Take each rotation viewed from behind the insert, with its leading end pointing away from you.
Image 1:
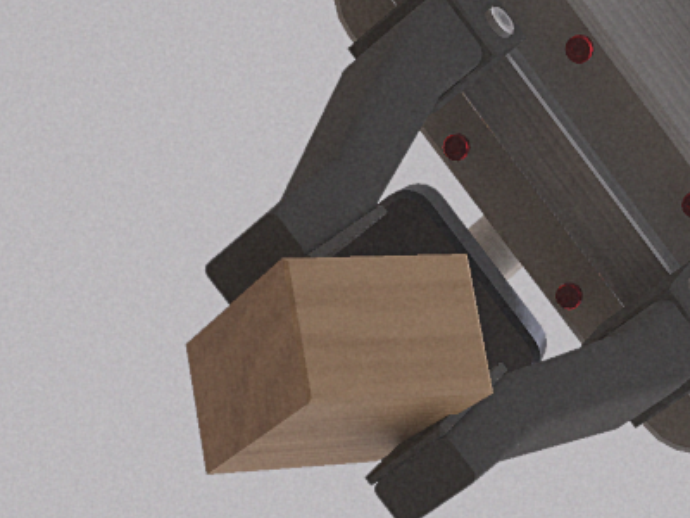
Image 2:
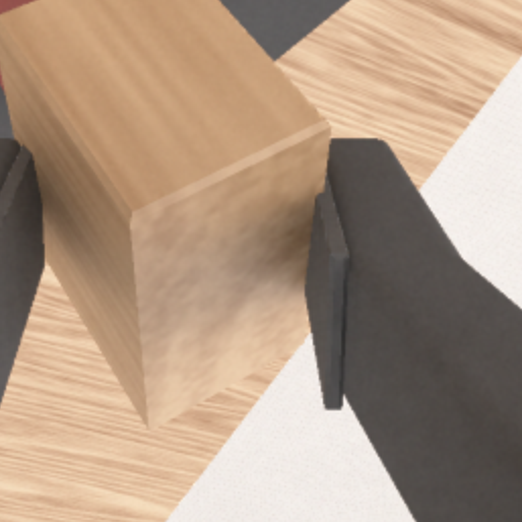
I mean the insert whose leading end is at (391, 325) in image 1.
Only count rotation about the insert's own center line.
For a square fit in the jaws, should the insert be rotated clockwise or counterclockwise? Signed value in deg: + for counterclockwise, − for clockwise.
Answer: -31.4
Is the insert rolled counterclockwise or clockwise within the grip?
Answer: counterclockwise
